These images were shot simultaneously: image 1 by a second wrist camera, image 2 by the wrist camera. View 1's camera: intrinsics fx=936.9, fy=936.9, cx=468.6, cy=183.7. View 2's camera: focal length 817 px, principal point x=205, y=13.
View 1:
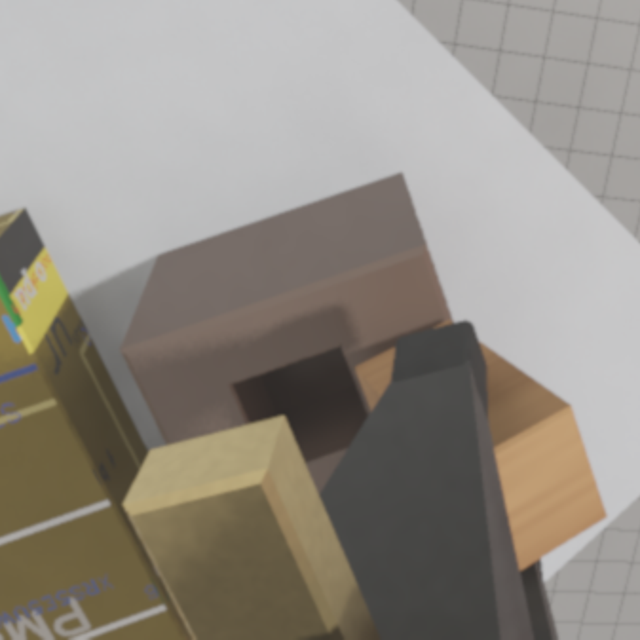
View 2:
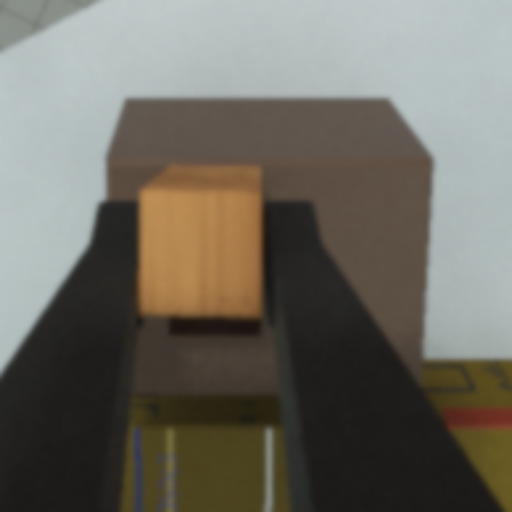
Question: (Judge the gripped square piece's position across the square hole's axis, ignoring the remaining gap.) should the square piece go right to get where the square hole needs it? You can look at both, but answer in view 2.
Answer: no
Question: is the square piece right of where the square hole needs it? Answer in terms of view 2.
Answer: yes
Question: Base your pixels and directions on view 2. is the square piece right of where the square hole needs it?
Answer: yes
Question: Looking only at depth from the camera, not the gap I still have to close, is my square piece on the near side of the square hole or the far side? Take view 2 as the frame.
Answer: It's on the near side.
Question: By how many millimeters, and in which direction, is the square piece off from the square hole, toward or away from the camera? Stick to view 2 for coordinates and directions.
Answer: 20 mm toward the camera
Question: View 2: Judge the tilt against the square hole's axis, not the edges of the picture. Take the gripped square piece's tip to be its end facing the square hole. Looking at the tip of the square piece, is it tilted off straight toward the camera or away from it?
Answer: Away
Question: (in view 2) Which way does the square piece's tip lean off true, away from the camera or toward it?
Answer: Away
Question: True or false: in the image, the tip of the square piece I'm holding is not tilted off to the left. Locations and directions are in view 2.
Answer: True
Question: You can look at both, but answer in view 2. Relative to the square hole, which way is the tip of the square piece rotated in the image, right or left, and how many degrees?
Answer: Right, 3 degrees
